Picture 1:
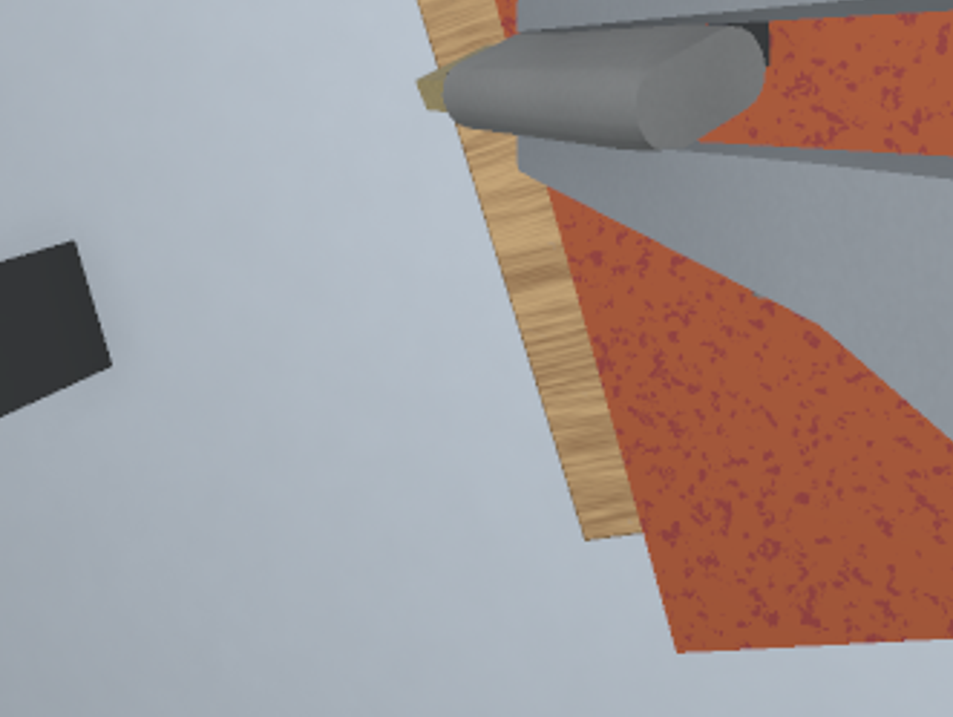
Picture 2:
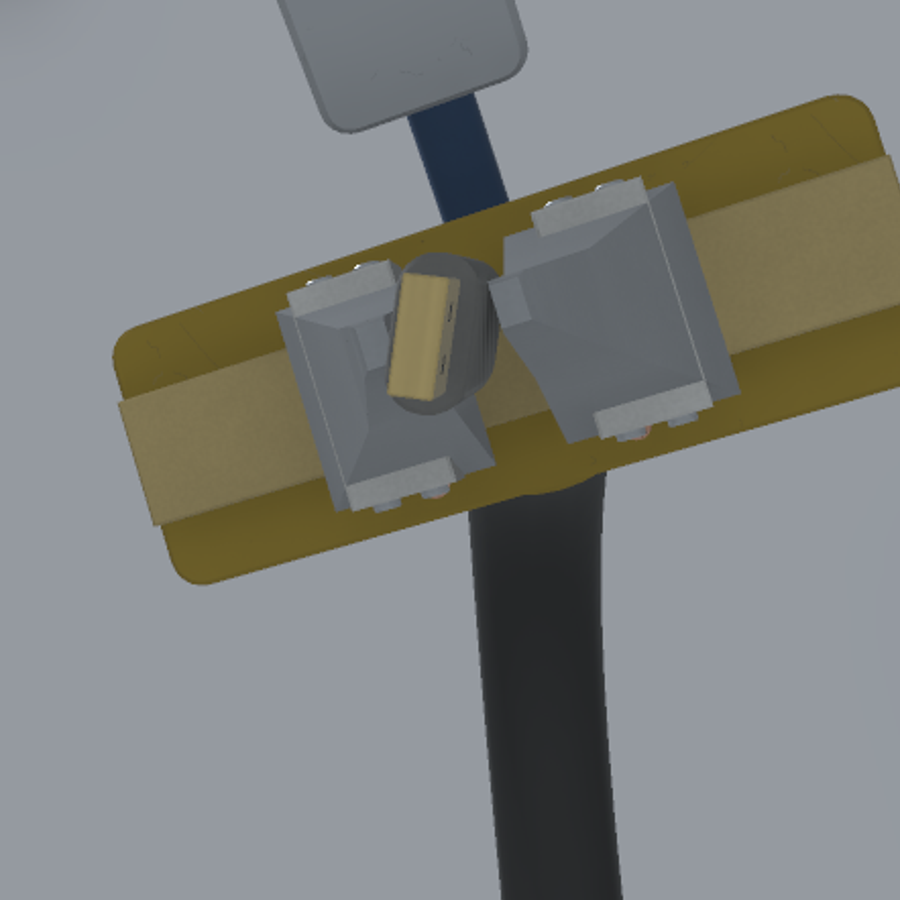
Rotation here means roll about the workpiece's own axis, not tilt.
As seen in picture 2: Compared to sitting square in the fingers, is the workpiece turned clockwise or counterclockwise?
Clockwise
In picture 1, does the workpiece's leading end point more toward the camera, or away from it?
Away
